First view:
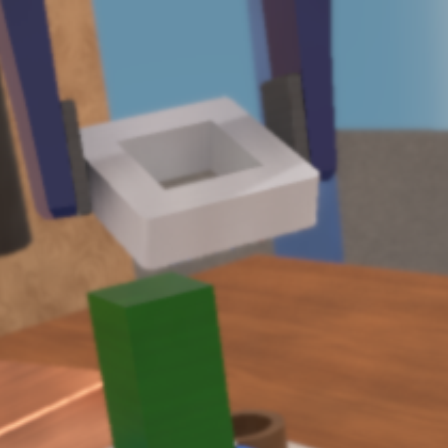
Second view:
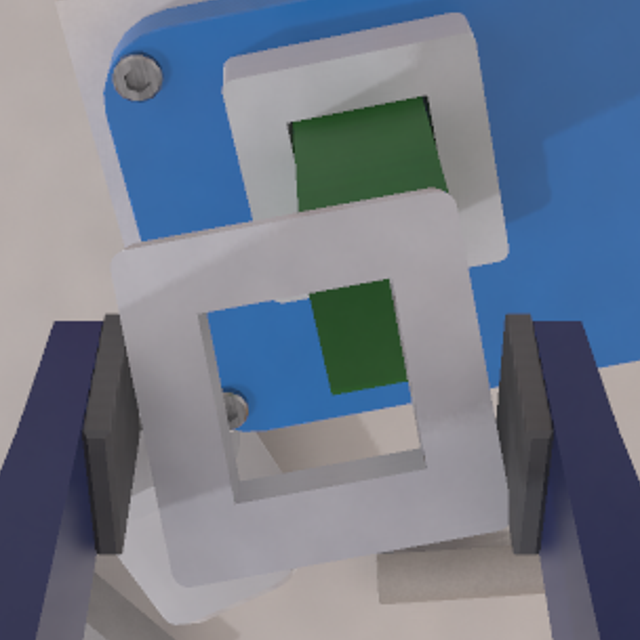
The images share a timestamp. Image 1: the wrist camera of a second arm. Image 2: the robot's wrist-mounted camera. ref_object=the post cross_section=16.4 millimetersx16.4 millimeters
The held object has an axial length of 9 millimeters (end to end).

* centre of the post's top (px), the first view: (148, 288)
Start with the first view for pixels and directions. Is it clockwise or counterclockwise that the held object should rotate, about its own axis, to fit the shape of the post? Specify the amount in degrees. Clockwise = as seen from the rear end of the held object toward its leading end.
1° counterclockwise
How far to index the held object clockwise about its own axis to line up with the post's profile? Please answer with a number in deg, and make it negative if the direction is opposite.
-1
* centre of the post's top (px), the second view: (394, 315)
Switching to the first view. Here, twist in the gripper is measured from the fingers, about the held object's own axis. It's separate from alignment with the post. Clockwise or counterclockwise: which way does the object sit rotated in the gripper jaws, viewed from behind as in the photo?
Counterclockwise
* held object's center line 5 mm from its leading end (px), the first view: (189, 176)
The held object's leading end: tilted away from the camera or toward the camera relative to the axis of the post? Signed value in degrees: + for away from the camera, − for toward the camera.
+20
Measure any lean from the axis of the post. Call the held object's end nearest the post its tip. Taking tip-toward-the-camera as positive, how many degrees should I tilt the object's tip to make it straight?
20 degrees
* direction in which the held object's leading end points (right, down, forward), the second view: [0.00, -0.10, 1.00]
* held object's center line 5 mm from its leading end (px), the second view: (312, 384)
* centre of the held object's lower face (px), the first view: (188, 204)
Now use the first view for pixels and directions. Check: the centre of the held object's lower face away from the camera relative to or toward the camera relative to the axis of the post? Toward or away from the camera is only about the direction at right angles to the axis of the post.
away
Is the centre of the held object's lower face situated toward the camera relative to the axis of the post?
no
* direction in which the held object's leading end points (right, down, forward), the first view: [-0.03, 0.73, 0.68]
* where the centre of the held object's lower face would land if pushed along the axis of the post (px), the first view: (199, 279)
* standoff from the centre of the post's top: 1.3 cm
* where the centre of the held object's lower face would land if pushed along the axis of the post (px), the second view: (308, 313)
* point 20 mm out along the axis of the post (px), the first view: (130, 168)
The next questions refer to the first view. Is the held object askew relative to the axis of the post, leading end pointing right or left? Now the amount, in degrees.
7° left
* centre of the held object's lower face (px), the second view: (313, 375)
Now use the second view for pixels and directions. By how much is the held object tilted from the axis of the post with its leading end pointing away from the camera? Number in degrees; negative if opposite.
+21
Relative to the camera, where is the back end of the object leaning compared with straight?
Toward the camera
